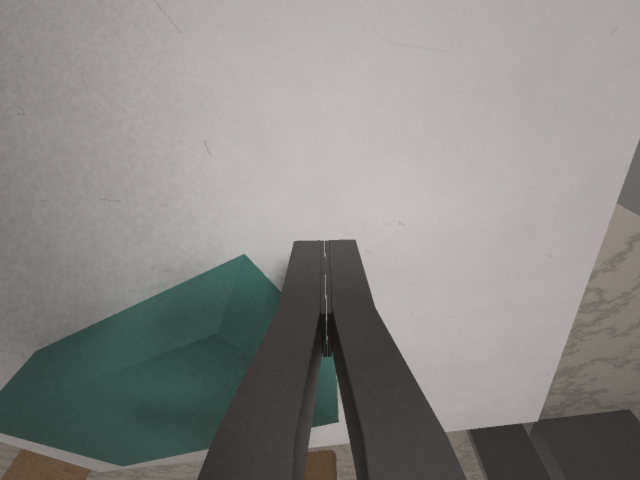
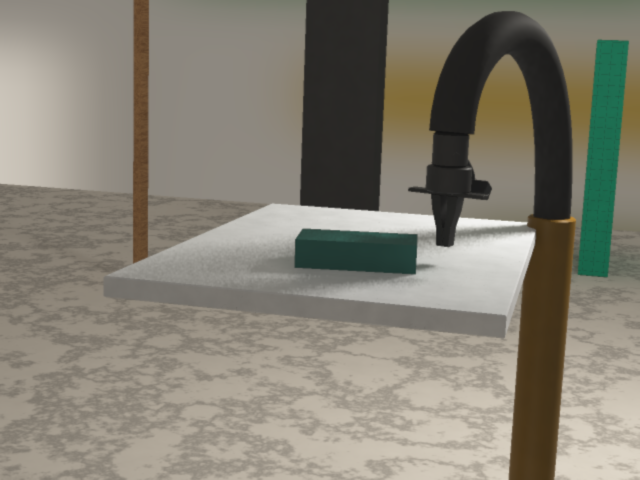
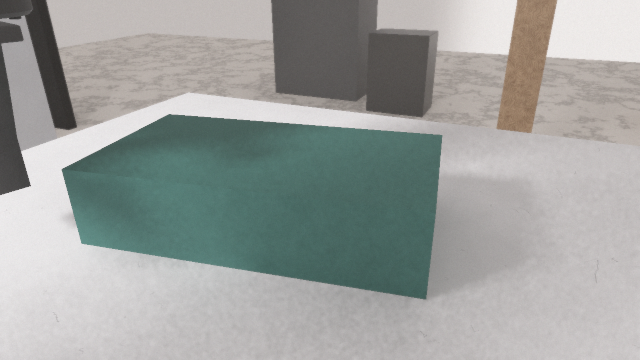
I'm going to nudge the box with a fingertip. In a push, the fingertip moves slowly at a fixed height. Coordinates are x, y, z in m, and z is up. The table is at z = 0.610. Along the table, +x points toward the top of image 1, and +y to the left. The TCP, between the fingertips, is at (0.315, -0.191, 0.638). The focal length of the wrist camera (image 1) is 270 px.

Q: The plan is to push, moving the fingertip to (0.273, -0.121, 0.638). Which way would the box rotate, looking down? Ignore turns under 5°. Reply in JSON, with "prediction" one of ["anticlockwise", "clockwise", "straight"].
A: {"prediction": "anticlockwise"}

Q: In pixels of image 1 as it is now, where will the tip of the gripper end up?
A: (166, 331)

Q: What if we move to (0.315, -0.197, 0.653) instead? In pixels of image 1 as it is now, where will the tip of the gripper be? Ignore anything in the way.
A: (345, 297)
